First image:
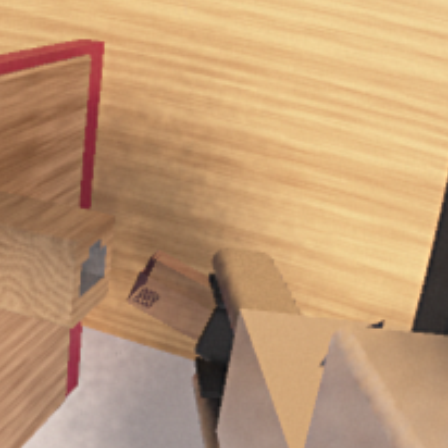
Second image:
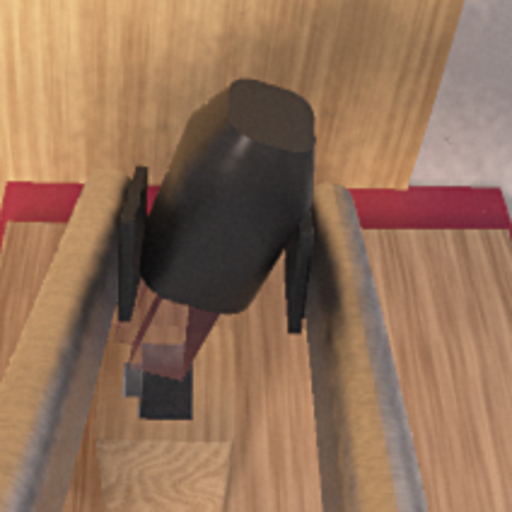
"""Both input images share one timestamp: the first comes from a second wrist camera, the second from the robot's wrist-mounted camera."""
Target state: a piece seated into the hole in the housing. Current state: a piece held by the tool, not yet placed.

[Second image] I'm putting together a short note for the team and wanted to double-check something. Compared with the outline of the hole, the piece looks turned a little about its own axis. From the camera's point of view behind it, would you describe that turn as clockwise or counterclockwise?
Clockwise
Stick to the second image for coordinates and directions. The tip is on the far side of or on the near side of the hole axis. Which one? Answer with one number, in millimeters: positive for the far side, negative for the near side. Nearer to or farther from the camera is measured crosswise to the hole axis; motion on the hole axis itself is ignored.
0
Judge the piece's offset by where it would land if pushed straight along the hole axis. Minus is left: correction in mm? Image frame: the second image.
1 mm
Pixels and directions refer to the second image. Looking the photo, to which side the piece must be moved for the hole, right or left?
Right
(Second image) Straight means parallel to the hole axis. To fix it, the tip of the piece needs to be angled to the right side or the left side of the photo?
It needs to be angled to the right side.
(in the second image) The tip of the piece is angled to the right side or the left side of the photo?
It is angled to the left side.
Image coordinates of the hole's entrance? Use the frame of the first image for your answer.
(93, 270)
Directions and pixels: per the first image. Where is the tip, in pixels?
(142, 277)
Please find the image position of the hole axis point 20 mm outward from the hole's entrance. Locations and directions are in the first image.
(192, 294)
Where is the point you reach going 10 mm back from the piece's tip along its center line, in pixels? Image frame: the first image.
(189, 303)
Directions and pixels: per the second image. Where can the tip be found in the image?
(159, 336)
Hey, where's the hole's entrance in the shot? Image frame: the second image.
(166, 381)
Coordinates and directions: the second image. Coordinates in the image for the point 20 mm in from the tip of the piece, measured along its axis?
(212, 233)
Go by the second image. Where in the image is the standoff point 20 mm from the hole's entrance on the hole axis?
(167, 287)
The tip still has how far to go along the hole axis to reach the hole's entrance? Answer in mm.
10 mm
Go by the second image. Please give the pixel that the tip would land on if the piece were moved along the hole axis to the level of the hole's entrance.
(159, 380)
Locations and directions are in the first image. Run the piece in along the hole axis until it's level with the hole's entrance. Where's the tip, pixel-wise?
(93, 265)
